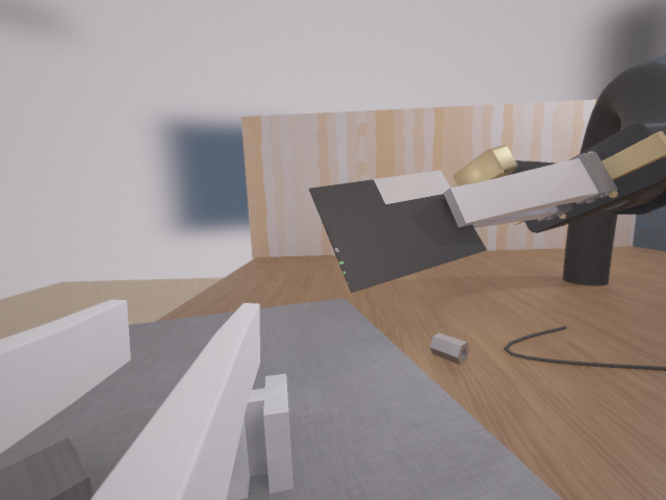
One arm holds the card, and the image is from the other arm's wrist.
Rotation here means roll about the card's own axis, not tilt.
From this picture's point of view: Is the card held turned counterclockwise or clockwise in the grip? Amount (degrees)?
6° counterclockwise

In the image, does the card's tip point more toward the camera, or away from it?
toward

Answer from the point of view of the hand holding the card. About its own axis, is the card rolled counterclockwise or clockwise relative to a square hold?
clockwise

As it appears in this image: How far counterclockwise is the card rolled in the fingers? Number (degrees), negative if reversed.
6

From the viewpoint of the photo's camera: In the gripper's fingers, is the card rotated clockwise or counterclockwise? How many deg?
6° counterclockwise
